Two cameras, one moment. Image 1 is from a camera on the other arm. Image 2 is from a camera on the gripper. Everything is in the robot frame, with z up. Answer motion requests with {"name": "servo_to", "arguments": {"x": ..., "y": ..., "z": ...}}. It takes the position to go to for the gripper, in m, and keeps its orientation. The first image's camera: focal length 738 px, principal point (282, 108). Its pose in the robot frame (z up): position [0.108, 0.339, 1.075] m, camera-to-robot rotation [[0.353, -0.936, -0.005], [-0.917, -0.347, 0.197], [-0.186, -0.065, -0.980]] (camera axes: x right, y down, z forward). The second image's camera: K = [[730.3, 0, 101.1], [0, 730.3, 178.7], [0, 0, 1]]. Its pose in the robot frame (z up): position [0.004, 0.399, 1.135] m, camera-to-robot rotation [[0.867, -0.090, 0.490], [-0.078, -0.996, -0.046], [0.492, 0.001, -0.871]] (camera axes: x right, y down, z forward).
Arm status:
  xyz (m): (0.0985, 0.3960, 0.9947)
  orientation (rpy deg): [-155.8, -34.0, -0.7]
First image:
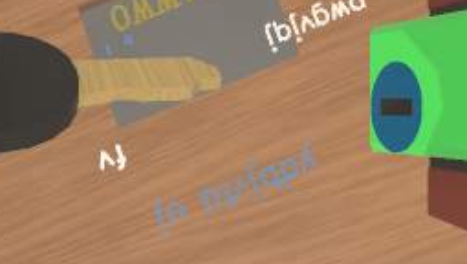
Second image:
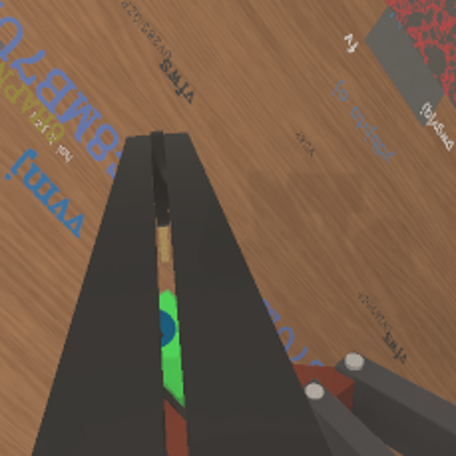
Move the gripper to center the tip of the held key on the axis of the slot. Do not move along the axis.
{"name": "servo_to", "arguments": {"x": 0.0948, "y": 0.3950, "z": 0.9940}}
